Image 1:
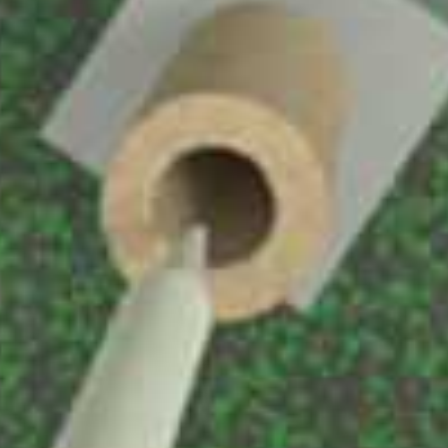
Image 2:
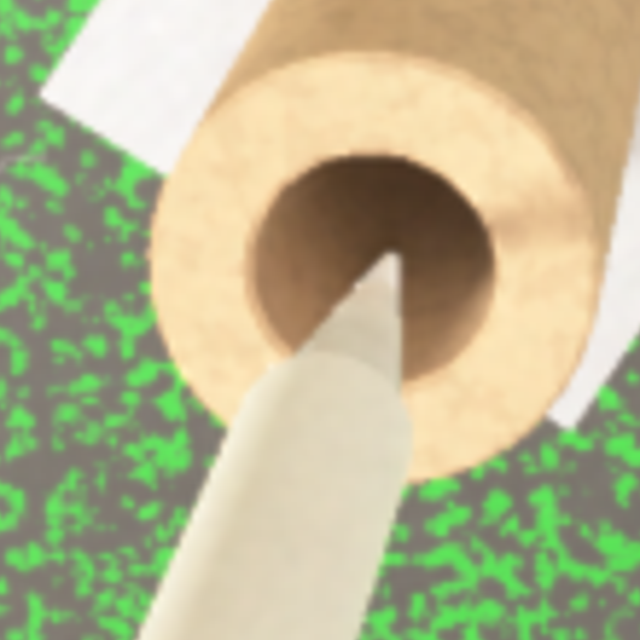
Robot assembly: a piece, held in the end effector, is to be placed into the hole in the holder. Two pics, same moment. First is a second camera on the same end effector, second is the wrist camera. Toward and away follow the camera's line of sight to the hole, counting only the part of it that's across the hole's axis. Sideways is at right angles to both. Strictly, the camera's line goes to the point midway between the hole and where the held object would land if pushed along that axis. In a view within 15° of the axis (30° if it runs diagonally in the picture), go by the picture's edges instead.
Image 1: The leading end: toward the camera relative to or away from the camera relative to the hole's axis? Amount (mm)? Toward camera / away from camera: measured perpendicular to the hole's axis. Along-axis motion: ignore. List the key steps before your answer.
Image 1: leading end at (198, 229), hole at (213, 208)
Image 2: leading end at (390, 261), hole at (373, 273)
Let g be the gap along the axis, d the offset away from image 1's camera, and s the offset to the right in image 1
s ≈ -0.5 mm
In image 1 it looks 2.1 mm out along the axis: 0.38 g + 0.93 d = 2.1
In image 2 it looks -0.7 mm out along the axis: 0.43 g - 0.9 d - 0.01 s = -0.7
Solving: g = 1.7 mm, d = 1.6 mm
Final answer: Away, 1.6 mm
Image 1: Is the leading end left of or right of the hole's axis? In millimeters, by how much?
Left, 0.5 mm
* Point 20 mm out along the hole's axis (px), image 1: (177, 302)
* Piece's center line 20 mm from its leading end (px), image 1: (160, 328)
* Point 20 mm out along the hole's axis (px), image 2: (294, 481)
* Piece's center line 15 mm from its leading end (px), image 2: (334, 411)
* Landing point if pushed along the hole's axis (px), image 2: (395, 247)
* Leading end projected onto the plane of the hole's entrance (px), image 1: (201, 222)
